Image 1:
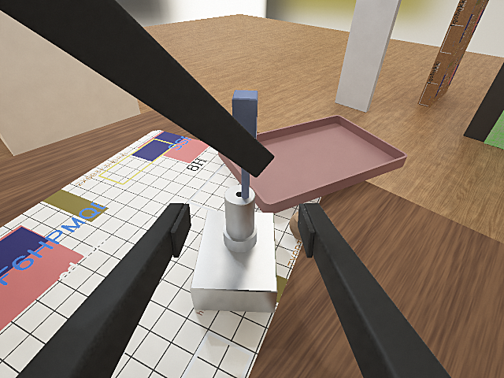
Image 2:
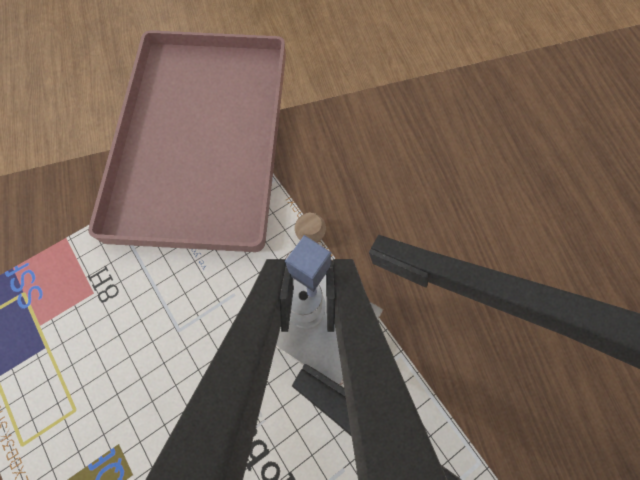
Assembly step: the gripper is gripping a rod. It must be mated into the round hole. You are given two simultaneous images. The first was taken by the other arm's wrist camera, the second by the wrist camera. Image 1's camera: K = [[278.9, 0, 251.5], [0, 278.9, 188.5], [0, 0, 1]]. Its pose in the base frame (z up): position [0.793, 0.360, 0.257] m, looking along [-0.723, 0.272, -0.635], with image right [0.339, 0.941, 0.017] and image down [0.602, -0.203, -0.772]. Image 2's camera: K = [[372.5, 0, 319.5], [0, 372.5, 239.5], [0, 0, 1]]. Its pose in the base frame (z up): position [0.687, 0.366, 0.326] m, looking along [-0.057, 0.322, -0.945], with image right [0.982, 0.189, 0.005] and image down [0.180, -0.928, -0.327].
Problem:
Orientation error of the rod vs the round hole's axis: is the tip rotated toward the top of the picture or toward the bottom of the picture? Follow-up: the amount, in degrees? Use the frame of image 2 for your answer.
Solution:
0.0°
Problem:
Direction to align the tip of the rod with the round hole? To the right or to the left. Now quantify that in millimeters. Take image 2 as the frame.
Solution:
left, 4.1 mm
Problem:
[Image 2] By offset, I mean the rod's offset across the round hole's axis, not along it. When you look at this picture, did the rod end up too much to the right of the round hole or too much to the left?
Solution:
right
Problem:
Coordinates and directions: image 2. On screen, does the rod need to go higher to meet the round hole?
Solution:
No
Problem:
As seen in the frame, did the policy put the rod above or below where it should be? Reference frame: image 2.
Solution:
Above
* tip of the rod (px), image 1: (245, 197)
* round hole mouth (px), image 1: (239, 194)
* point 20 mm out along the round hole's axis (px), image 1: (239, 166)
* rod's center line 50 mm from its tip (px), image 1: (245, 115)
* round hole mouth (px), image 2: (303, 295)
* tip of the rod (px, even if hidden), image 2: (312, 292)
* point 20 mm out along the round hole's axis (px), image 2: (301, 286)
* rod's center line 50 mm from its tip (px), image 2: (309, 264)
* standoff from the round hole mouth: 0.2 mm
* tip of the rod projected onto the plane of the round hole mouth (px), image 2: (312, 292)
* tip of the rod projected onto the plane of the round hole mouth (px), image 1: (245, 197)
